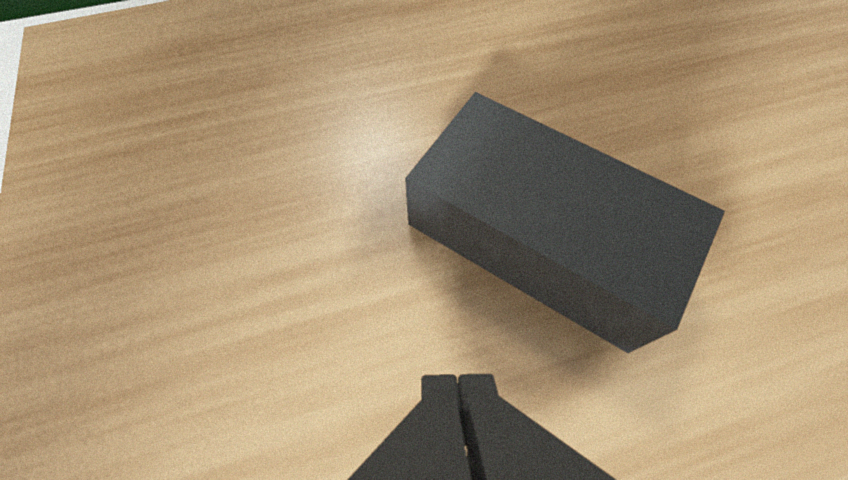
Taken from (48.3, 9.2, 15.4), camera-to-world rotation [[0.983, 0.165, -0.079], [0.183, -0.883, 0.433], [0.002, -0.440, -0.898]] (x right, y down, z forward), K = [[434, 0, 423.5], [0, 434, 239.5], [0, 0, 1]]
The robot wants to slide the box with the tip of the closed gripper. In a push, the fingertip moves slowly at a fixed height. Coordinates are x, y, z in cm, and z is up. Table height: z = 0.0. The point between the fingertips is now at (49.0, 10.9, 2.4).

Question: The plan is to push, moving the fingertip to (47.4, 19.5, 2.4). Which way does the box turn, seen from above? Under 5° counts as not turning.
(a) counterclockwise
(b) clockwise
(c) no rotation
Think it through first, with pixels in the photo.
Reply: The push goes from (457, 391) to (448, 144).
In the photo, it goes mostly up.
The center of mass is at (549, 218). Projected to the push's height, it's at (554, 207).
The push's line passes left of the center of mass.
Pushing up, left of the center of mass, turns it clockwise.
Answer: b

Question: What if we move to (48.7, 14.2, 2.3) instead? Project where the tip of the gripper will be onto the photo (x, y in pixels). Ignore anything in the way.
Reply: (464, 283)

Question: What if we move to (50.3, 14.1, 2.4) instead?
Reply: (513, 293)

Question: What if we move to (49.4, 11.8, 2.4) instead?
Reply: (474, 360)
